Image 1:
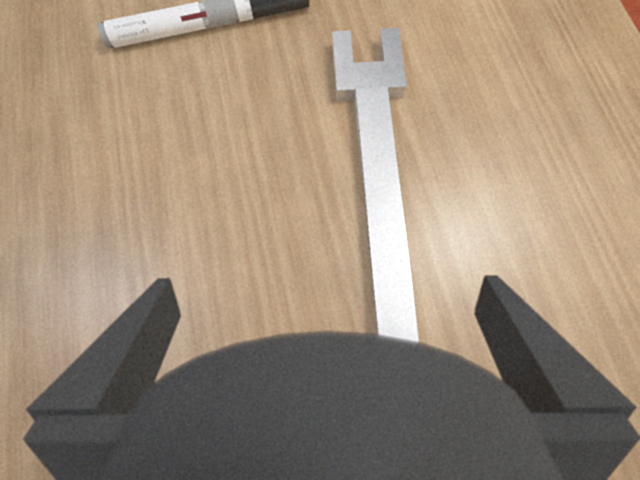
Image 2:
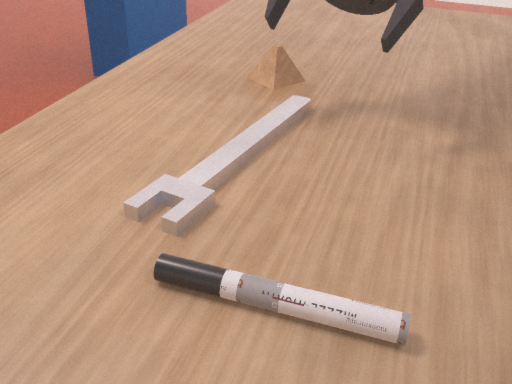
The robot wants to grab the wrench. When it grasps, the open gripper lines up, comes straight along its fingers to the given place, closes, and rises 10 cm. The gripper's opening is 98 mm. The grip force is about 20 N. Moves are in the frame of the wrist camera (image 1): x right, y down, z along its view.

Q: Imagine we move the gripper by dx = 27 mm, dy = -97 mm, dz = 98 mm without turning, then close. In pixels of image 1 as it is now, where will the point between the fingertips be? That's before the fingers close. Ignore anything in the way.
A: (370, 102)

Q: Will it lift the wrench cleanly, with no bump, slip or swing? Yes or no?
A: No

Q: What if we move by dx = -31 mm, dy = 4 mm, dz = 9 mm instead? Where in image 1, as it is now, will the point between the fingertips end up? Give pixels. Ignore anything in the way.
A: (235, 303)

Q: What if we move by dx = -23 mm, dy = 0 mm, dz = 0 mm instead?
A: (256, 295)
